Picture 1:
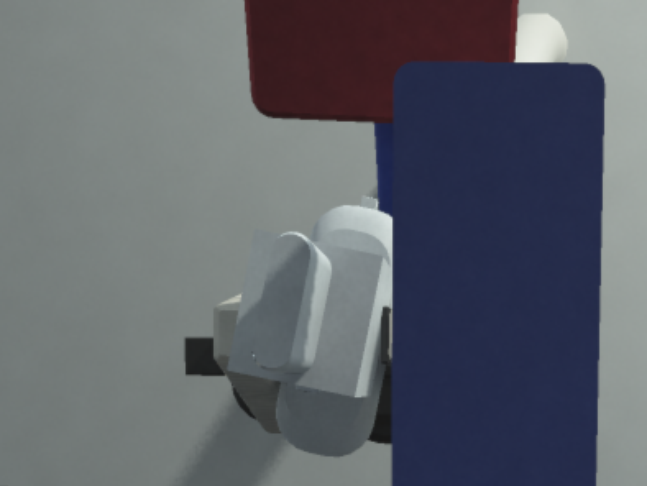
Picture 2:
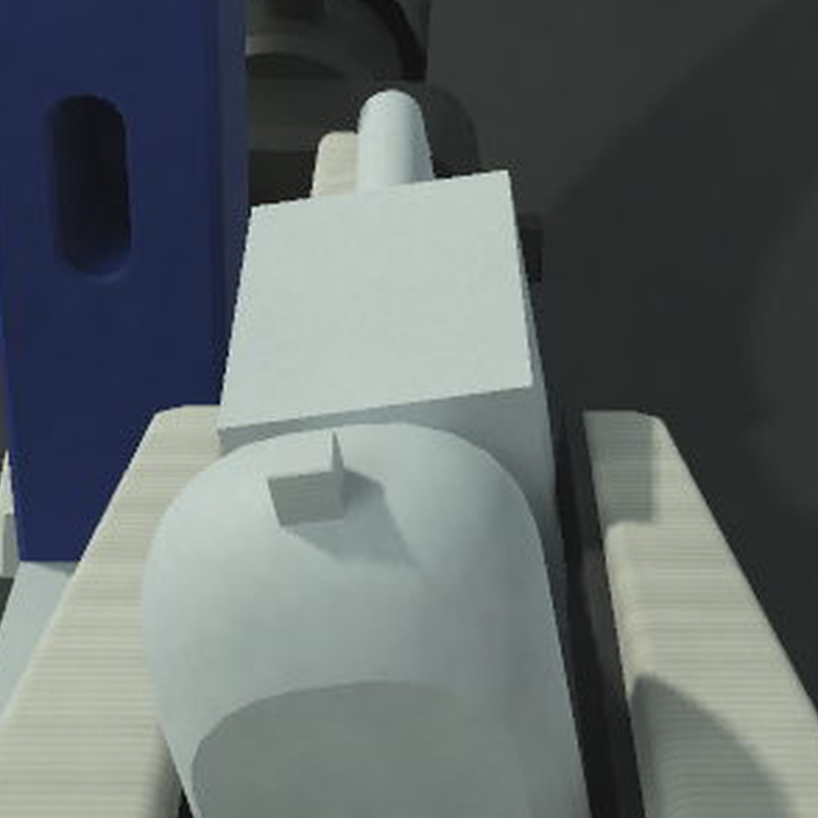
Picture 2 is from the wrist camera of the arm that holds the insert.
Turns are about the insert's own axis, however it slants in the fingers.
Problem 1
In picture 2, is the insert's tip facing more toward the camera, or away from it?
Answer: away
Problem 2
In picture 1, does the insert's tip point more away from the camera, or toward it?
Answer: toward
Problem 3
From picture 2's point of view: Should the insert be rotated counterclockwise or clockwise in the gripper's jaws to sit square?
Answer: clockwise
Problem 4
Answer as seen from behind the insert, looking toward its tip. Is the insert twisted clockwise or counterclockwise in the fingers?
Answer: counterclockwise
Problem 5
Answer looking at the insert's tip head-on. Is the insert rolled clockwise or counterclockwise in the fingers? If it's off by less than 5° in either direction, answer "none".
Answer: clockwise
